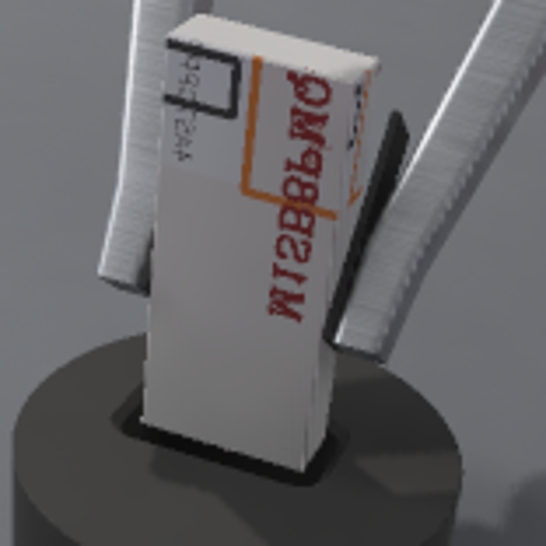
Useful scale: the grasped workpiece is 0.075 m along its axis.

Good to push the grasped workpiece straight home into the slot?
Yes. It's lined up and straight, so push it straight in.

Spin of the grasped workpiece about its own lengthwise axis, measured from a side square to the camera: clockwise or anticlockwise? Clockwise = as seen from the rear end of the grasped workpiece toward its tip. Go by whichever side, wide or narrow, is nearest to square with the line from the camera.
clockwise
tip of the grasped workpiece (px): (234, 431)
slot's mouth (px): (232, 427)
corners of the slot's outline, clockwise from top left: (159, 374), (347, 429), (312, 485), (112, 425)
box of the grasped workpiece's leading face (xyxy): [144, 392, 322, 471]
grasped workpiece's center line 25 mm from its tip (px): (246, 316)
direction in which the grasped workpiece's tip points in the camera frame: [-0.16, 0.83, 0.54]

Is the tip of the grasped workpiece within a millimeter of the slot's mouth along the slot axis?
yes
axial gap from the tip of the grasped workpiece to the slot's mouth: 0.3 mm
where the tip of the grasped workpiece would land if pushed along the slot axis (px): (234, 432)
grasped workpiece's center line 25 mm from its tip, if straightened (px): (245, 316)
